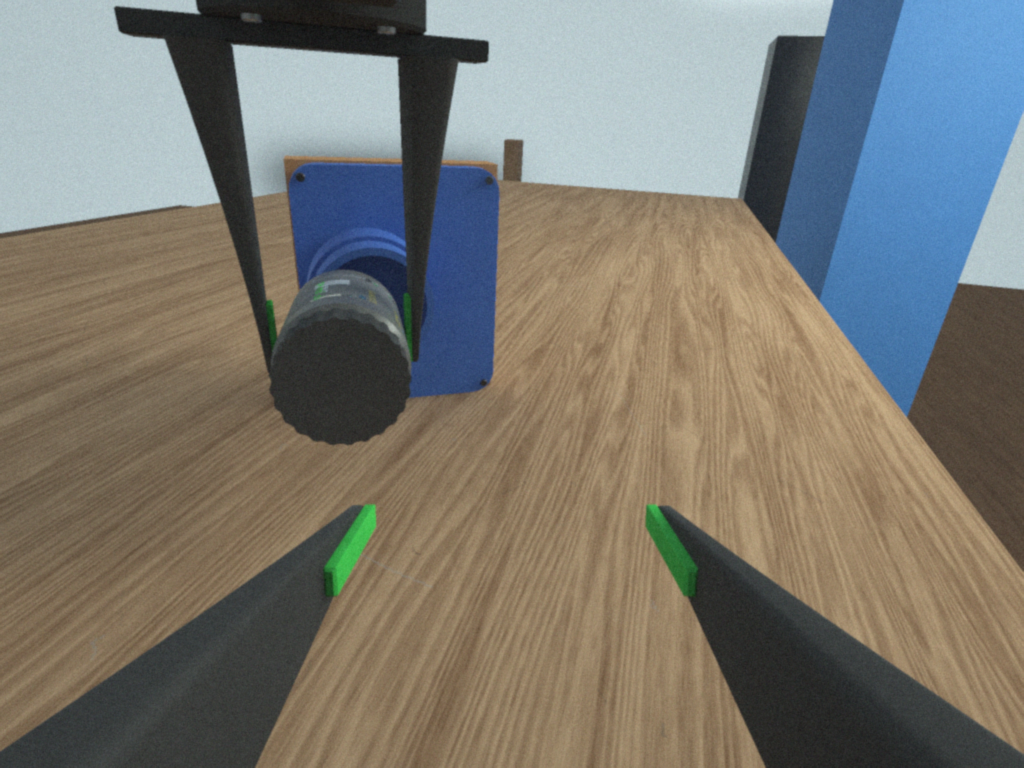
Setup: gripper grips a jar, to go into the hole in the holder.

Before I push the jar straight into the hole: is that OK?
No. Tilt the jar's back end 3 deg to the right and 4 deg away from the viewer, pivoting on its leading end. Move the jar 13.2 mm to the right and 1.9 mm toward the viewer. Then push it straight in.
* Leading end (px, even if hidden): (346, 321)
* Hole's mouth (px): (374, 307)
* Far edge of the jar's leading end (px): (356, 365)
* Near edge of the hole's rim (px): (363, 256)
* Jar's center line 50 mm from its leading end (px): (343, 358)
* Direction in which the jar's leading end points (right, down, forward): [-0.24, -0.36, 0.90]
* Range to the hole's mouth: 26.1 cm
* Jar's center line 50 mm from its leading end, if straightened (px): (353, 366)
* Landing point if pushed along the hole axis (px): (345, 317)
